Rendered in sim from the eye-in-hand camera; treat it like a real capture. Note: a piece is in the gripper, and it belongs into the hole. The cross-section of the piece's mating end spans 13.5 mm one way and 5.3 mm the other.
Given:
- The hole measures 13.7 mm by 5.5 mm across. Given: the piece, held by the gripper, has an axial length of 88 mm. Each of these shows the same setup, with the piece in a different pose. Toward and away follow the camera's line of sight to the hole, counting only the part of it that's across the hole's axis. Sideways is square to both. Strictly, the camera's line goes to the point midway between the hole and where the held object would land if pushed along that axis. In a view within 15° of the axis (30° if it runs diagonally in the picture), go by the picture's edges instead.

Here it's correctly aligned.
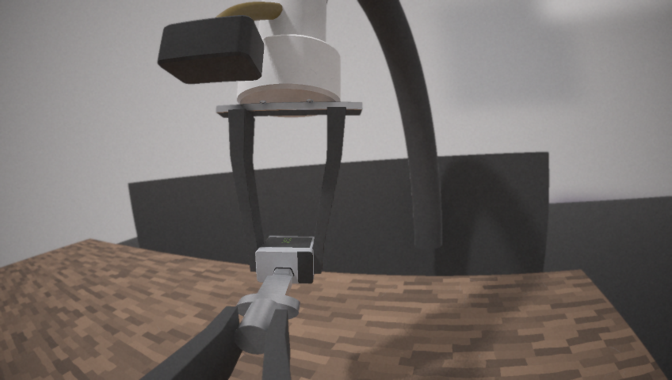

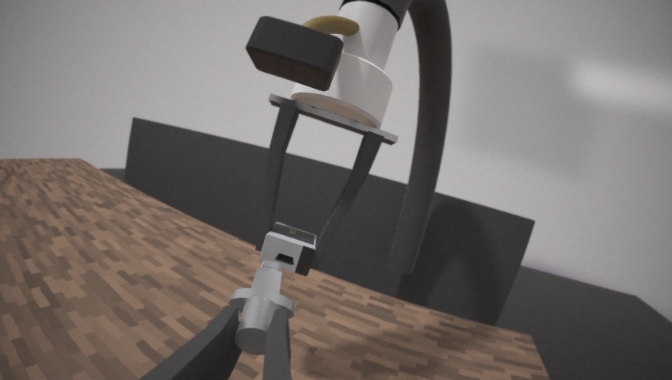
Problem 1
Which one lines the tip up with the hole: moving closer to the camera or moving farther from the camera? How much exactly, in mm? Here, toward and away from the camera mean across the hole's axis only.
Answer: farther, 1.4 mm
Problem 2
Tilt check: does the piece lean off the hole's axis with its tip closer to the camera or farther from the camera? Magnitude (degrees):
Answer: closer, 1.0°
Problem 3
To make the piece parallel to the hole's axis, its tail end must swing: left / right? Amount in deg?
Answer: left, 5.2°
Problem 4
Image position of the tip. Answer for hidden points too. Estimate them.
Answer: [271, 264]
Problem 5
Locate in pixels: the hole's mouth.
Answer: [285, 259]
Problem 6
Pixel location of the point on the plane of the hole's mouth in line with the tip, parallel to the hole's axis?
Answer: [276, 253]

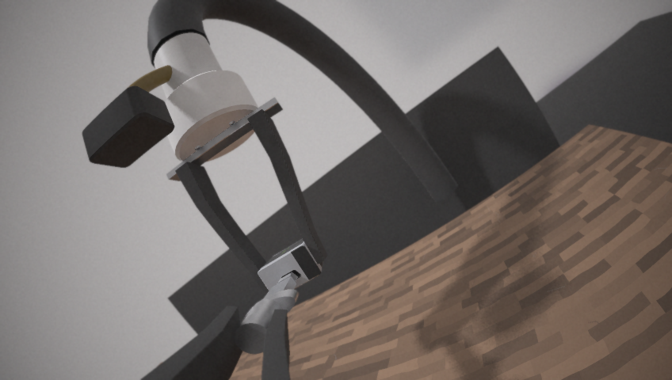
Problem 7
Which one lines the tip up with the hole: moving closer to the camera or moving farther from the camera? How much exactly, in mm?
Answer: closer, 1.7 mm
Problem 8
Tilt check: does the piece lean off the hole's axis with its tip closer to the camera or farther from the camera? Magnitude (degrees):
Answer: 0.0°
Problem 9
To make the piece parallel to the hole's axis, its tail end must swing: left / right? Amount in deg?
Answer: 0.0°
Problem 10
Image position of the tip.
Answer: [288, 278]
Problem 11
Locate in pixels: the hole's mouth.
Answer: [290, 277]
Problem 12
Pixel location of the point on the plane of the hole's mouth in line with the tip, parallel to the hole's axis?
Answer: [288, 278]

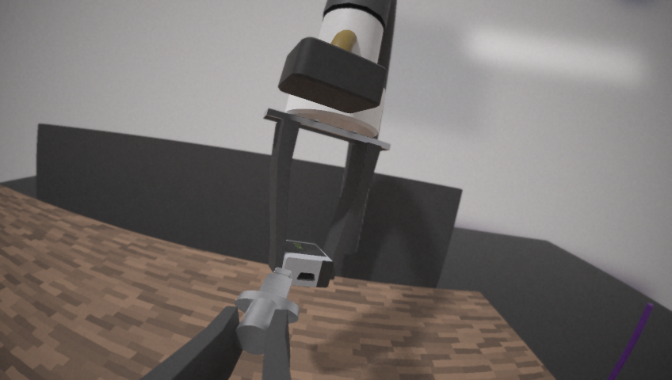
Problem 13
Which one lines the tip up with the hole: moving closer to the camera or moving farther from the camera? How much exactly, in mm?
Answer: farther, 23.2 mm
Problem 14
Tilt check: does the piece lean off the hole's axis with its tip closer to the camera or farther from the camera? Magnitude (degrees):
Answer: farther, 14.6°
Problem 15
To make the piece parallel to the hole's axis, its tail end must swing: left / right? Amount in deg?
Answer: right, 16.4°
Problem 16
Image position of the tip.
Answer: [283, 272]
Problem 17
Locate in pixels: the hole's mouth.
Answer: [306, 276]
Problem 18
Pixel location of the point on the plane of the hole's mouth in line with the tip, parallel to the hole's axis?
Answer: [278, 262]

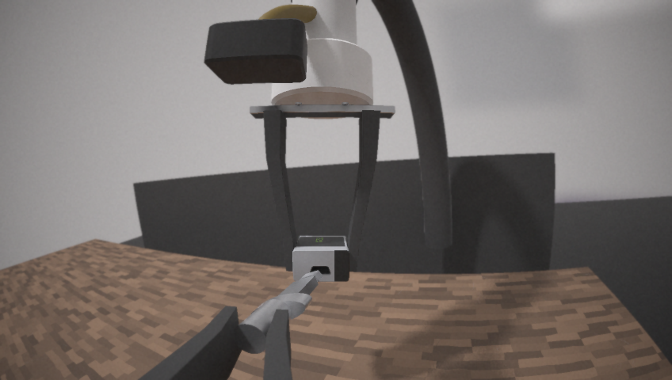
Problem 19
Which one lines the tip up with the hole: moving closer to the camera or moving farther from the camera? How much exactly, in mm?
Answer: closer, 0.9 mm
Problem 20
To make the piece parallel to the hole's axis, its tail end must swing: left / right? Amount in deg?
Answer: right, 14.7°
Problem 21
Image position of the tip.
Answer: [313, 275]
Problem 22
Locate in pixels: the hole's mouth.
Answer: [320, 270]
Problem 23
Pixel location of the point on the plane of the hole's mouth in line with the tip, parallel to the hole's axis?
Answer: [313, 271]

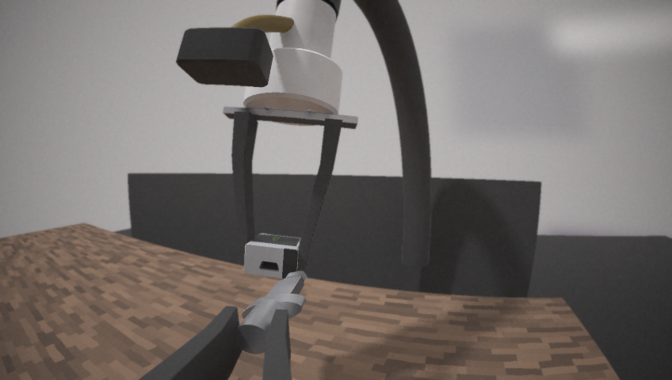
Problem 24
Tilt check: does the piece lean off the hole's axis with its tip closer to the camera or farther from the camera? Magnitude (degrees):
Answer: closer, 4.3°
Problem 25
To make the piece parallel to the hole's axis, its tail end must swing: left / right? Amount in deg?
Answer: right, 5.5°
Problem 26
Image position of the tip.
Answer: [296, 275]
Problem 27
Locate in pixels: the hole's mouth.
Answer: [269, 266]
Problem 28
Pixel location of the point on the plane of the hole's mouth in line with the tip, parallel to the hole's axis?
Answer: [299, 268]

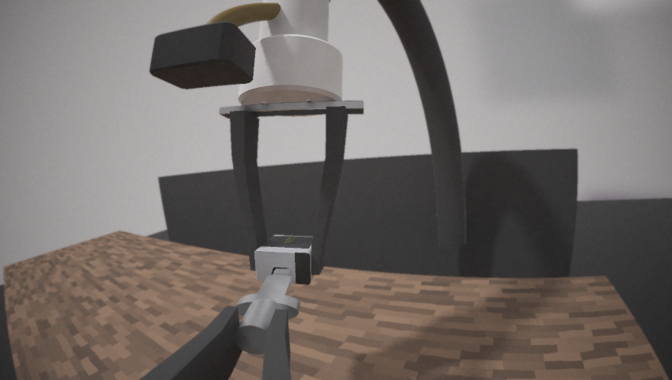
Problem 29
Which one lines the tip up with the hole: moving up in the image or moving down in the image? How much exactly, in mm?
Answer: down, 0.8 mm
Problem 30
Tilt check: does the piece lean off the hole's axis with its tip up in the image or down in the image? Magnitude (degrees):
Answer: down, 1.3°
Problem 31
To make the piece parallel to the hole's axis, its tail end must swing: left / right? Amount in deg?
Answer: left, 6.7°
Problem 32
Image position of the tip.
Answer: [283, 272]
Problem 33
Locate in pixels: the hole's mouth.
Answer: [281, 271]
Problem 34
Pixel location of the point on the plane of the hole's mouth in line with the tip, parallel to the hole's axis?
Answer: [284, 271]

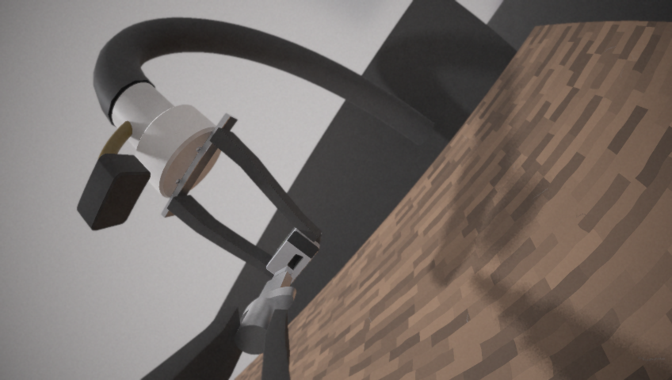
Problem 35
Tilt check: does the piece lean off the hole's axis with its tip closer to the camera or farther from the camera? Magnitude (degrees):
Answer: farther, 2.0°
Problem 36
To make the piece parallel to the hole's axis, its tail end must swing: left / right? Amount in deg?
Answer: left, 0.3°
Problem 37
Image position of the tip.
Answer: [283, 272]
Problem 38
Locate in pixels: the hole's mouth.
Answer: [294, 261]
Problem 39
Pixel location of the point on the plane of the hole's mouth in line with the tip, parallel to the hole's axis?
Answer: [288, 260]
